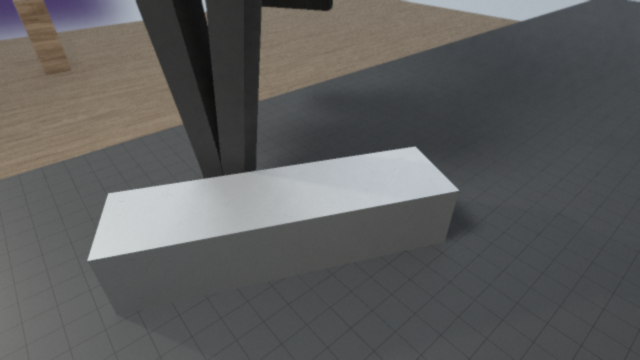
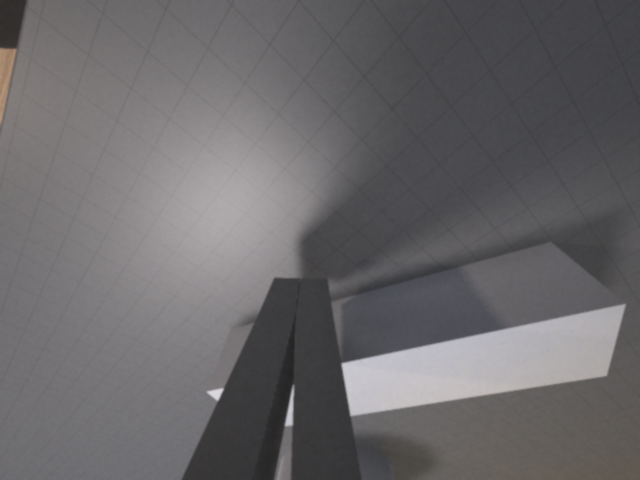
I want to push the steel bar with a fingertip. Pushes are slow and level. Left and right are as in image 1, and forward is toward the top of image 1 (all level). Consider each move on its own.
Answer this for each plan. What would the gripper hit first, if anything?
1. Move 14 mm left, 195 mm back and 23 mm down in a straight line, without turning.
The steel bar
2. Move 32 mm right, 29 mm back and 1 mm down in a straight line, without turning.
The steel bar
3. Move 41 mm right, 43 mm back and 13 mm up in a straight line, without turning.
The steel bar
